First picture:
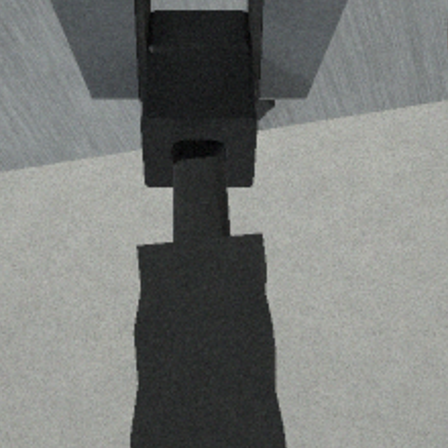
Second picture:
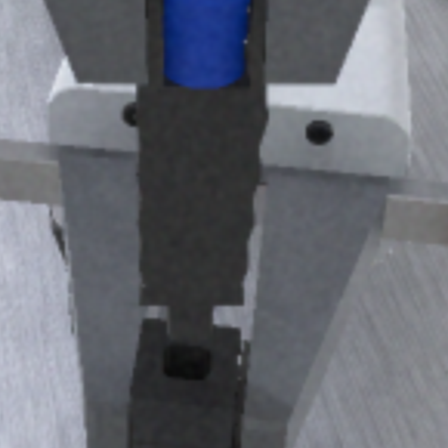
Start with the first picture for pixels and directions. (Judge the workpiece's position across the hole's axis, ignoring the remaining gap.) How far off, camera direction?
2.7 mm too close to the camera.
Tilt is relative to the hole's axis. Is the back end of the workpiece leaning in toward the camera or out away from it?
away
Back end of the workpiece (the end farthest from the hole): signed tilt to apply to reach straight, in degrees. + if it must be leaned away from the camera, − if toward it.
-3°
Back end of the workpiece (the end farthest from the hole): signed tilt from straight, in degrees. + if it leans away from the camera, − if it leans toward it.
3°
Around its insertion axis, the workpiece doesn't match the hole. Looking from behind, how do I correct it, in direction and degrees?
Clockwise by 8°
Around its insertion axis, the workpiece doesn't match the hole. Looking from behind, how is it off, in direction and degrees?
Counter-clockwise by 8°
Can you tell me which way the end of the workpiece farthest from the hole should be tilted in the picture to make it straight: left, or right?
Left
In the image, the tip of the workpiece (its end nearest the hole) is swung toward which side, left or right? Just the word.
left
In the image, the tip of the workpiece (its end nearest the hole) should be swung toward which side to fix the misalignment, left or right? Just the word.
right
